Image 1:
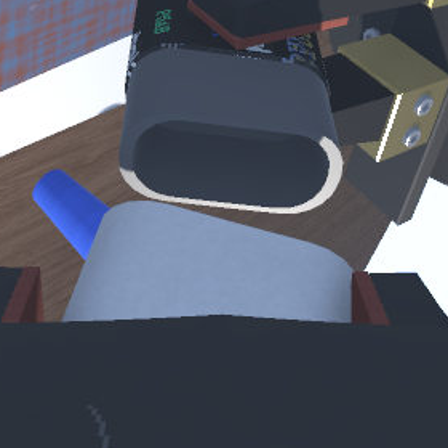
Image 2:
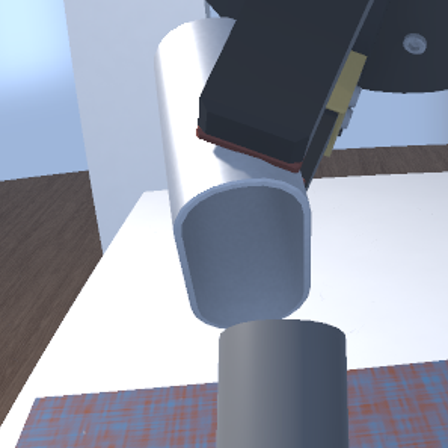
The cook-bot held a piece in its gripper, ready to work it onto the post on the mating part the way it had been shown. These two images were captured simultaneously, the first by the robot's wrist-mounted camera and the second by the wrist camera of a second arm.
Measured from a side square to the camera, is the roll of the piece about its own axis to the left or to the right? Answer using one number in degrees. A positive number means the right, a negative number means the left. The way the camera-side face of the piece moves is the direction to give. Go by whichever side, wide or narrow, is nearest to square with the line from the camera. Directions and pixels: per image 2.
3

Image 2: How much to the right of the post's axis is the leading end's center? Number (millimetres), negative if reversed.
-4.7

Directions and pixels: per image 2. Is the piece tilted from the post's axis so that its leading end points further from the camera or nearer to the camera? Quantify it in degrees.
12° nearer

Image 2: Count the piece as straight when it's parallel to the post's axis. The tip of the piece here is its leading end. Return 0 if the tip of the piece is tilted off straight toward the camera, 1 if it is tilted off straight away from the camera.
0

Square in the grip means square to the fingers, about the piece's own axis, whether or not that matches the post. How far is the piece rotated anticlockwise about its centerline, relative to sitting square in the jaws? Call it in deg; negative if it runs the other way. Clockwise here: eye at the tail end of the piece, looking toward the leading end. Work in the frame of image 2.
-7

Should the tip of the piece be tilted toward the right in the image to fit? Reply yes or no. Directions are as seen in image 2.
no

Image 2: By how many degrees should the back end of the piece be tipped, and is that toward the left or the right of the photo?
10°, toward the right.

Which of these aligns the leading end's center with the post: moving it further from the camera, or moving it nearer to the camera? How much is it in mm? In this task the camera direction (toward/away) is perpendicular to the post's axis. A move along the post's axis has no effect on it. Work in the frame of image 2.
0.2 mm nearer
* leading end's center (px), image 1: x=226, y=262
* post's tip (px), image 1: x=231, y=166
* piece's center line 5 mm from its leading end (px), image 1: x=218, y=295
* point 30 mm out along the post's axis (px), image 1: x=239, y=341
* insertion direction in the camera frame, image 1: [0.01, -0.56, 0.83]
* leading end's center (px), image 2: x=247, y=264
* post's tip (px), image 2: x=281, y=360
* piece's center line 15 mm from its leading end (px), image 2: x=231, y=185
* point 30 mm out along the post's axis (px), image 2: x=281, y=163
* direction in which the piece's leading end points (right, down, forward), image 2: [0.18, 0.84, -0.51]
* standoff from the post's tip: 13.7 mm
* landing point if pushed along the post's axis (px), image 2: x=245, y=360
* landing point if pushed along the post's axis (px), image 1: x=224, y=192
